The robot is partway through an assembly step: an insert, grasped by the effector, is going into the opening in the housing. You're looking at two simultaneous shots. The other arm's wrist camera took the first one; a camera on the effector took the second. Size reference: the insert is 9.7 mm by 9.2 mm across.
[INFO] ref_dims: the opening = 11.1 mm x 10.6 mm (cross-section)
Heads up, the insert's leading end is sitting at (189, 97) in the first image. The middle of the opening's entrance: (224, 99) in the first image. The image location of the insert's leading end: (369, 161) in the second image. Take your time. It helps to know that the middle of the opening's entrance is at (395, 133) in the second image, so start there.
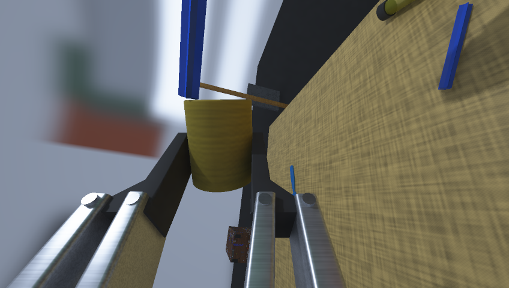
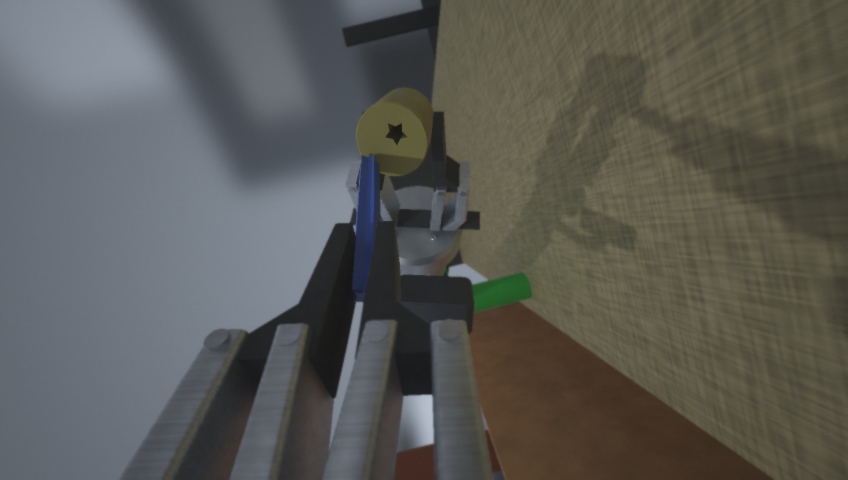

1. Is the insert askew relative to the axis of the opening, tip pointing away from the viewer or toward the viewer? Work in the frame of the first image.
away
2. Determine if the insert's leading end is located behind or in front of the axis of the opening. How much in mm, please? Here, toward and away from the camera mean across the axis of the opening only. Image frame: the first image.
9.5 mm in front
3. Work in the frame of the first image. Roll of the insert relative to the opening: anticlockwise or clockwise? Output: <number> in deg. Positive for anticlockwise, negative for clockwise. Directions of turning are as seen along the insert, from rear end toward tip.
-0.3
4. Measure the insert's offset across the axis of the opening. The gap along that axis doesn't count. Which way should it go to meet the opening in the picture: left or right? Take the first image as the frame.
Right
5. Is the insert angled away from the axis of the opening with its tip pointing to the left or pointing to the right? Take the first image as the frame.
left
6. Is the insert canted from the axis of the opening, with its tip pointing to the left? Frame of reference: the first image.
yes
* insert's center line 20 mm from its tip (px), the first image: (192, 52)
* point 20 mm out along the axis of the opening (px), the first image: (222, 61)
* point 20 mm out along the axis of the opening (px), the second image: (387, 146)
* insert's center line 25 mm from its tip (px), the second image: (368, 188)
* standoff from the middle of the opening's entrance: 1.1 mm
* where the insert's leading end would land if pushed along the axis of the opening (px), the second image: (369, 160)
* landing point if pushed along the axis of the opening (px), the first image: (189, 100)
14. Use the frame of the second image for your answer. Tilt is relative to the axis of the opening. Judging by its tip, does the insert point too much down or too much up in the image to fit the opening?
up
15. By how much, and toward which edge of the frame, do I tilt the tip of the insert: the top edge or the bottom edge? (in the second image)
7.7° toward the bottom edge
